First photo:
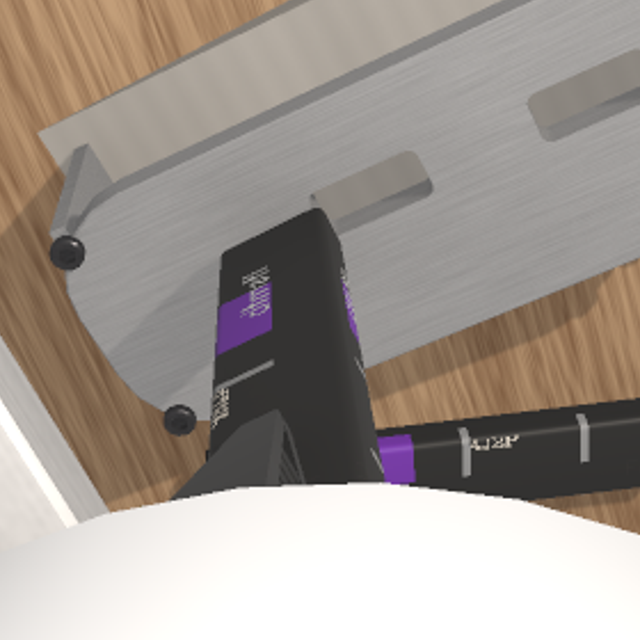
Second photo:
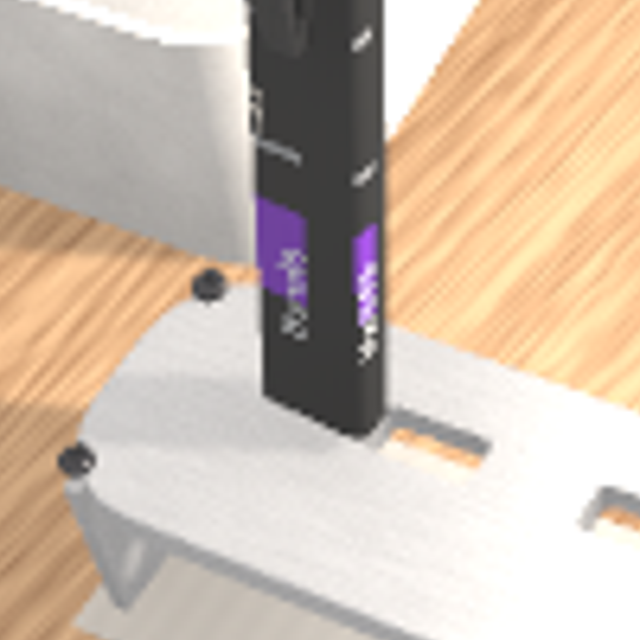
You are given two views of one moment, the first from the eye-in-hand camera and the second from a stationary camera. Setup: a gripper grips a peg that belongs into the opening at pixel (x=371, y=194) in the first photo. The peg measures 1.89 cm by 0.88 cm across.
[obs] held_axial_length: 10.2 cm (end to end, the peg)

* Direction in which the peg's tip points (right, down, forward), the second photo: [0.03, 0.74, 0.68]
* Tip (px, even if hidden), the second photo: (326, 403)
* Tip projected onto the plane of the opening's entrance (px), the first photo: (280, 242)
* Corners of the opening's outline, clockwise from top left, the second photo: (389, 403), (495, 442), (465, 486), (359, 446)
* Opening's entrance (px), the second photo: (427, 444)
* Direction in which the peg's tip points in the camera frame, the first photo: [0.00, -0.34, 0.94]
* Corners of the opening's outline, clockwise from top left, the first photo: (305, 195), (413, 147), (436, 192), (330, 239)
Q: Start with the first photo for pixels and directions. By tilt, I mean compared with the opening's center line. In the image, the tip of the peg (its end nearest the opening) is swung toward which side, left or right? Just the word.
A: left
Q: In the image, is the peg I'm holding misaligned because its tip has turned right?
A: No
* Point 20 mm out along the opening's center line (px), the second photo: (403, 363)
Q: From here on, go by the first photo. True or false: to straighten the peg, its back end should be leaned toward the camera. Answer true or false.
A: false
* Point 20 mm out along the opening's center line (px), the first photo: (377, 255)
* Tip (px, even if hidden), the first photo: (280, 251)
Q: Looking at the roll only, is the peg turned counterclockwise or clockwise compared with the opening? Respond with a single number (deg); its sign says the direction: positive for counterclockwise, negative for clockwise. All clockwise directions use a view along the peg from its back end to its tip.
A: -0.2
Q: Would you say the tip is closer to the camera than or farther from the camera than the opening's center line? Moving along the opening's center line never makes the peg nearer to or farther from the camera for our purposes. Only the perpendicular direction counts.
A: Farther
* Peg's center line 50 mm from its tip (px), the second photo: (319, 167)
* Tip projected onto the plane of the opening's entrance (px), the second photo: (330, 416)
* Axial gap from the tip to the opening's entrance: 3.1 mm
